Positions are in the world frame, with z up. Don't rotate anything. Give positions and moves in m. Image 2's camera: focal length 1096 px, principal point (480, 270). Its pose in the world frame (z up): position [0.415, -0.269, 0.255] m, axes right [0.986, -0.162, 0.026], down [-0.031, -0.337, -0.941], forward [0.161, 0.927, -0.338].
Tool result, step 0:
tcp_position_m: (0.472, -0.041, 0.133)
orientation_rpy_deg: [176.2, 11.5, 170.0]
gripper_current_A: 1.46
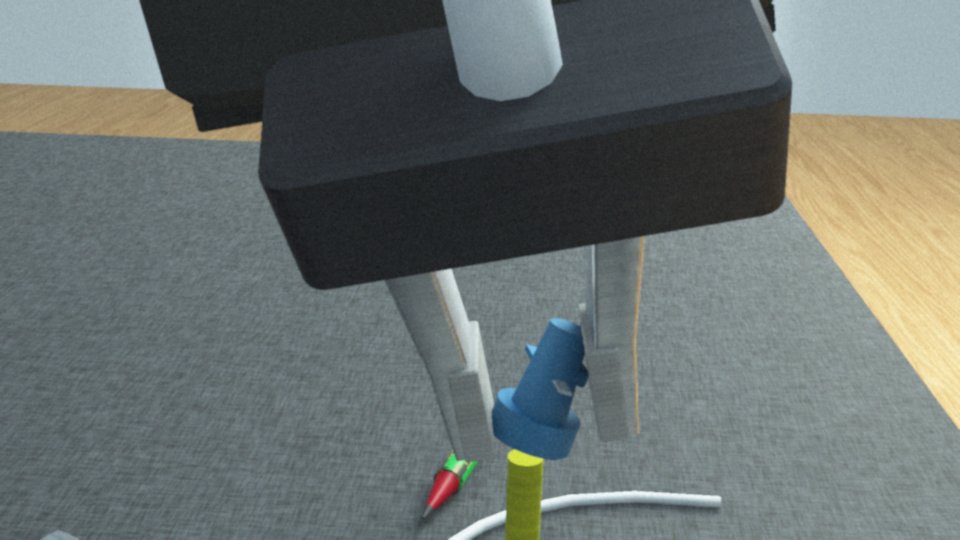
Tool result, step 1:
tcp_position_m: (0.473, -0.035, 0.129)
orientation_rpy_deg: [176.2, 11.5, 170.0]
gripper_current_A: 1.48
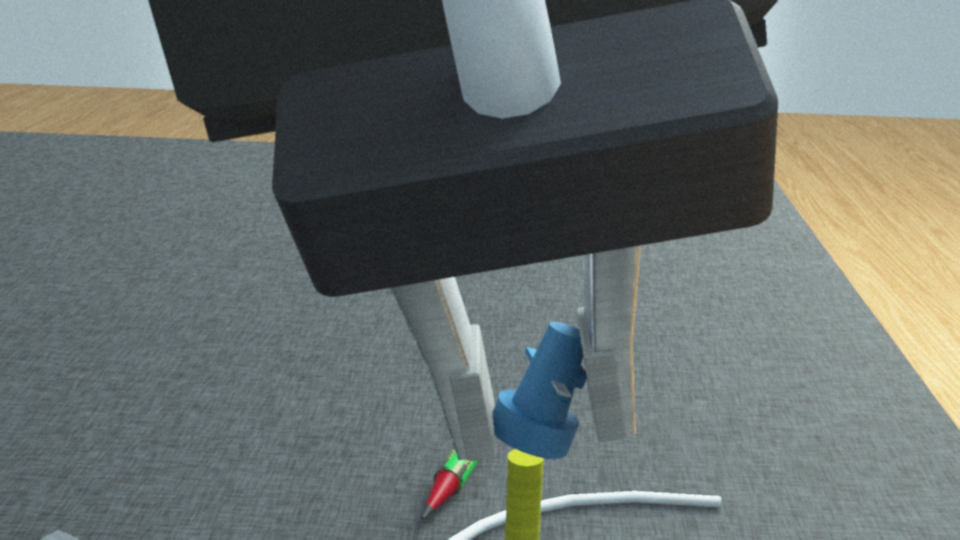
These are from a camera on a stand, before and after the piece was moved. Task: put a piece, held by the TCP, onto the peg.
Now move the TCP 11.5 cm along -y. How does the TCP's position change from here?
(0.000, -0.115, 0.000)
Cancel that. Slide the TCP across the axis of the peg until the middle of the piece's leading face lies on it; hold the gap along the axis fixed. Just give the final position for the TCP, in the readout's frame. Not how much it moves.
(0.475, -0.024, 0.129)
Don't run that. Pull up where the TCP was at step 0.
(0.472, -0.041, 0.133)
